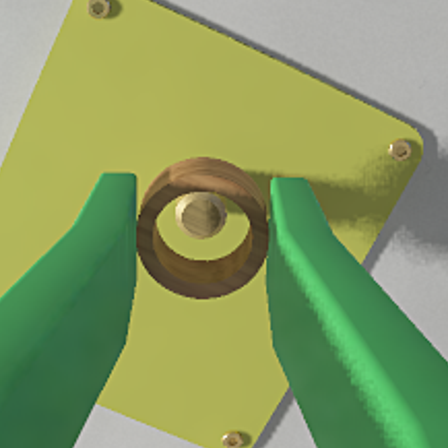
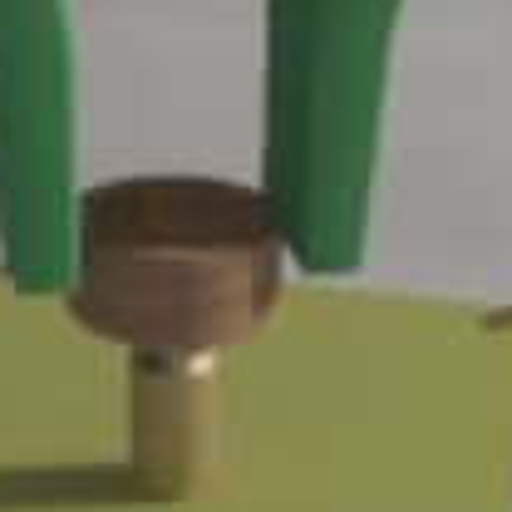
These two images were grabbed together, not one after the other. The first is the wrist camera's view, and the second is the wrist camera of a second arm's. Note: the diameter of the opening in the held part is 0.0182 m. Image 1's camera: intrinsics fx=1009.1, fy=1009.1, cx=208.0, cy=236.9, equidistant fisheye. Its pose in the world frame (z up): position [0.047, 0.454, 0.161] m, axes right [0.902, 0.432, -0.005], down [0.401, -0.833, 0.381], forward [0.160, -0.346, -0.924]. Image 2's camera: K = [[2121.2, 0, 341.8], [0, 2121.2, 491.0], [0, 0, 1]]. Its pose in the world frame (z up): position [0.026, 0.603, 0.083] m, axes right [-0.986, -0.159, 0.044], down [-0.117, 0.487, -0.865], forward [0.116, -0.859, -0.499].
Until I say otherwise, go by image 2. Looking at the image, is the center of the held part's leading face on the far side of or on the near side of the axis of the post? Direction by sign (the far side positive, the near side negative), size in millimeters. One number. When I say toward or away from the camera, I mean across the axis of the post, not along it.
-2.8
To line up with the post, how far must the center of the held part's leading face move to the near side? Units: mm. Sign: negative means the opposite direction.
-2.8
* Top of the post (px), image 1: (200, 217)
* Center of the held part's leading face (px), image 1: (203, 217)
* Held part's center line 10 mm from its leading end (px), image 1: (202, 237)
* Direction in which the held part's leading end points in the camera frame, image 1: [0.01, -0.38, 0.92]
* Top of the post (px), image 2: (173, 347)
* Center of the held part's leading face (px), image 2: (173, 303)
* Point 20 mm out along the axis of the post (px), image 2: (173, 185)
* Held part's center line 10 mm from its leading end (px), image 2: (174, 221)
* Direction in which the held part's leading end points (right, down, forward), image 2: [-0.05, 0.87, 0.50]
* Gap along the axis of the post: 6.8 mm
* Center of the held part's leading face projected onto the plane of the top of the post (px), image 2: (173, 357)
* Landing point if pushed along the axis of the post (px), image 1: (203, 204)
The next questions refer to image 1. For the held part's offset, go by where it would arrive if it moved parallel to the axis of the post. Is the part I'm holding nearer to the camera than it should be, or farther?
It's nearer than it should be.
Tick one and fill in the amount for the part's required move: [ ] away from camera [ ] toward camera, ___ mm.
Away from camera, 2.8 mm
